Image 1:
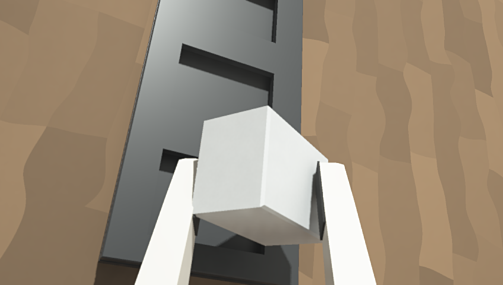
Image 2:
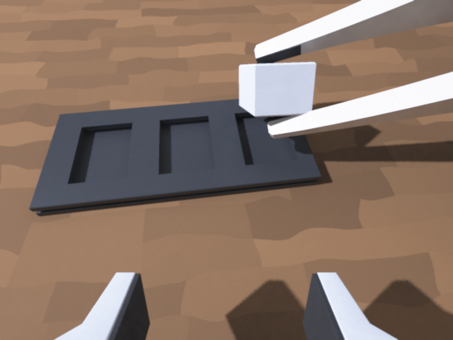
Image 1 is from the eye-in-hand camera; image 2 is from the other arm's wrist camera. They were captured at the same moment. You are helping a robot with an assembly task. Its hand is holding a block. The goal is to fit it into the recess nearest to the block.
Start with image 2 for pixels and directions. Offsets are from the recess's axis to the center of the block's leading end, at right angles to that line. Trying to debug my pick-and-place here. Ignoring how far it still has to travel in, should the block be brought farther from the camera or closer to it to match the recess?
Closer
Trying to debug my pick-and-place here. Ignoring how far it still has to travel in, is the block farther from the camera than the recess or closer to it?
Farther
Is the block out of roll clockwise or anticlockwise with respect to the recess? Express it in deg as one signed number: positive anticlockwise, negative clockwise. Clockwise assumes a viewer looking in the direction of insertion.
+1.2
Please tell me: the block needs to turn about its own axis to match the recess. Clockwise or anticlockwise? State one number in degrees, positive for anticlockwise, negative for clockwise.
-1.2
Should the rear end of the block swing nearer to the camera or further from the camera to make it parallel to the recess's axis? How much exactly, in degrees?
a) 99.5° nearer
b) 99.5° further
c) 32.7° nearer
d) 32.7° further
c
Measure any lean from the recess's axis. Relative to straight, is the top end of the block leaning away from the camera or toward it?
It leans 32.7 degrees away from the camera.
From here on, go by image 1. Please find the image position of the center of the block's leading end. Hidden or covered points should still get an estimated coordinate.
[234, 187]
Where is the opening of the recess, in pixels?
[213, 201]
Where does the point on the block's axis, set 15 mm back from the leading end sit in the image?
[279, 181]
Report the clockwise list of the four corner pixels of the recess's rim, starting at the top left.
[162, 148], [268, 174], [264, 254], [147, 234]
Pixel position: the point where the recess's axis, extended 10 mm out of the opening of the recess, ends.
[224, 192]
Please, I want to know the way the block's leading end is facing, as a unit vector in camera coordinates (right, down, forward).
[-0.84, 0.16, 0.52]
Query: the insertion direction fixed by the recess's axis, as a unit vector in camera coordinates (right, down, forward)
[-0.40, 0.40, 0.82]
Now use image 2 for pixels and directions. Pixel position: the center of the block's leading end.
[271, 109]
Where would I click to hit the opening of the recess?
[264, 135]
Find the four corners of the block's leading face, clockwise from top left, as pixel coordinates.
[240, 106], [283, 104], [309, 114], [255, 117]
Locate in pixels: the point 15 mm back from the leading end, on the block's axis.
[272, 78]
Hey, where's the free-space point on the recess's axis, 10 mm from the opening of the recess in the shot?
[267, 122]
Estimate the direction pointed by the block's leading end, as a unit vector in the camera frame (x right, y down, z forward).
[0.03, 0.92, 0.38]
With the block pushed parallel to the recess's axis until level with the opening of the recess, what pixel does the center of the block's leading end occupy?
[266, 134]
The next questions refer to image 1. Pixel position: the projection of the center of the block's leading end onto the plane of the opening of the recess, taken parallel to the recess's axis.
[214, 205]
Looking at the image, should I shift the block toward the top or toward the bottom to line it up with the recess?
Shift it toward the top of the image.
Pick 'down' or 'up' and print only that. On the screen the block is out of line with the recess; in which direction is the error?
down
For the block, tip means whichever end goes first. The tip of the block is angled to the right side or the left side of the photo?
It is angled to the left side.
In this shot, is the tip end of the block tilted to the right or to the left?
It's tilted to the left.
